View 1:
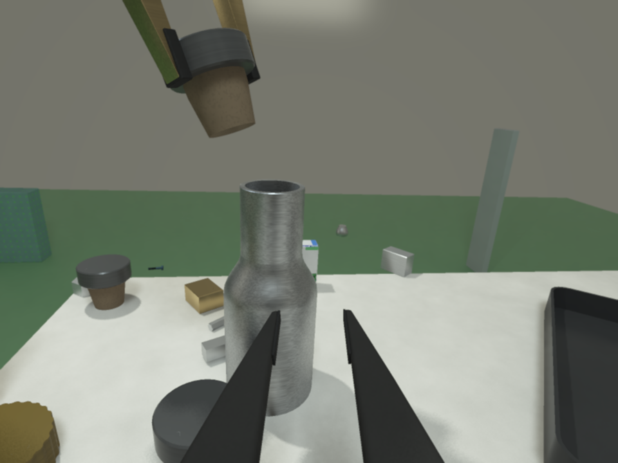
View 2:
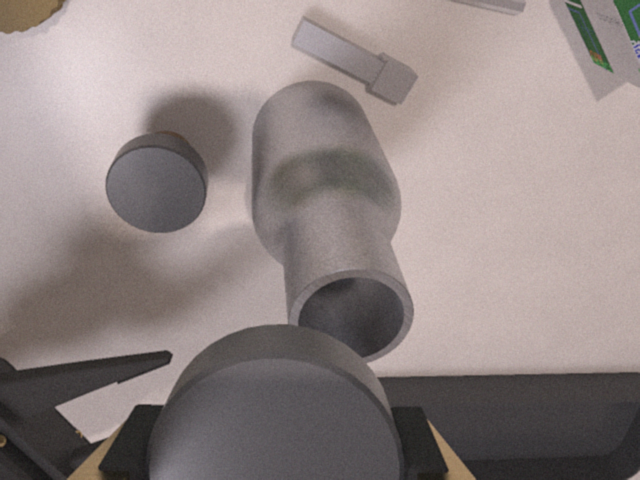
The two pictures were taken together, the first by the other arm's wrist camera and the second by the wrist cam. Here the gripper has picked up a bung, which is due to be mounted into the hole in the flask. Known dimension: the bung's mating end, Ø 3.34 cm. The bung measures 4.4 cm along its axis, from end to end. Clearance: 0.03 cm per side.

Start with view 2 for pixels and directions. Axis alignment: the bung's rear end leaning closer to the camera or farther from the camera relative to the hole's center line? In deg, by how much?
Closer, 22 degrees
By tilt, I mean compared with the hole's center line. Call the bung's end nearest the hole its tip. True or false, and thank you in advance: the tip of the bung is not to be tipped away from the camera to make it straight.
True
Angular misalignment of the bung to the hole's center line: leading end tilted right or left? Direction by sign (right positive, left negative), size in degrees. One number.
1
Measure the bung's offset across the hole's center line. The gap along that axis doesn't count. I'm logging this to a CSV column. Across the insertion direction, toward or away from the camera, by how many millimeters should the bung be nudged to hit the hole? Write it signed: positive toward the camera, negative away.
-14.5
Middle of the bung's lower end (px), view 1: [232, 130]
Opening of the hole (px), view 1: [272, 185]
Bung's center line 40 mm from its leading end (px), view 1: [206, 56]
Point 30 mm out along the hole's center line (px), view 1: [273, 136]
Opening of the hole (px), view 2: [351, 320]
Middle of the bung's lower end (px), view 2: [282, 373]
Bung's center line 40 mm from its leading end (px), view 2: [275, 463]
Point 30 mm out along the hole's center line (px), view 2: [367, 391]
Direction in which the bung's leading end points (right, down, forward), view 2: [-0.01, -0.18, 0.98]
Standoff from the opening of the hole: 33.2 mm
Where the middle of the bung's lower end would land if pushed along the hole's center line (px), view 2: [278, 294]
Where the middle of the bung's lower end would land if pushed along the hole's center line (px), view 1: [233, 189]
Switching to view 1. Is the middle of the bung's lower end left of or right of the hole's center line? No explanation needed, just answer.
Left
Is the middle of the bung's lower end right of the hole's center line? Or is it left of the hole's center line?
Left
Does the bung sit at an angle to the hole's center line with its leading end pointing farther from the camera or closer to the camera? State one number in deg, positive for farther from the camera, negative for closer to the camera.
-10
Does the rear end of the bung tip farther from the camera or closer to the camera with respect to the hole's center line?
Farther
